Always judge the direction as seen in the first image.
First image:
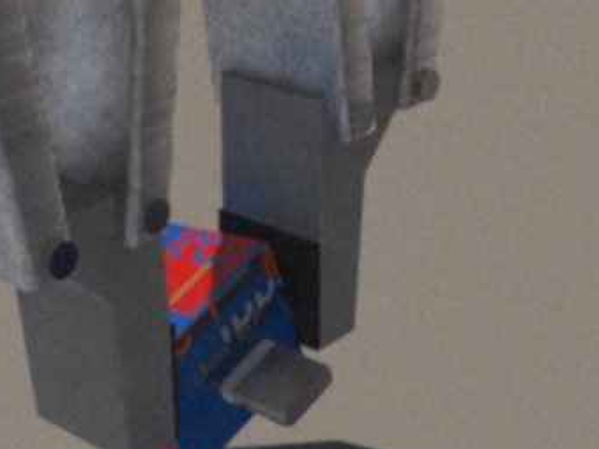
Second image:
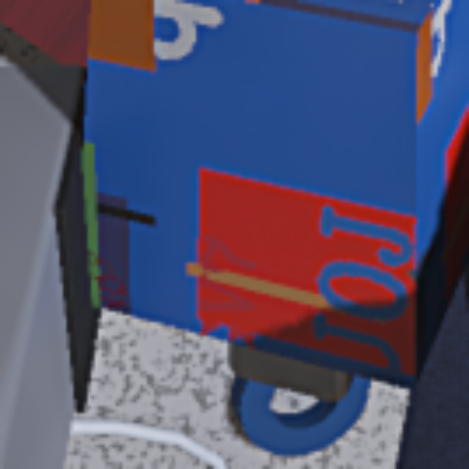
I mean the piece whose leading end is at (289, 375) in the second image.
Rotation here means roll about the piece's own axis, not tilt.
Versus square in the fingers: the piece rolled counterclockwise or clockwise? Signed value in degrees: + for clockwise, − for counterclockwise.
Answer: -19

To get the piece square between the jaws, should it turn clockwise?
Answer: yes
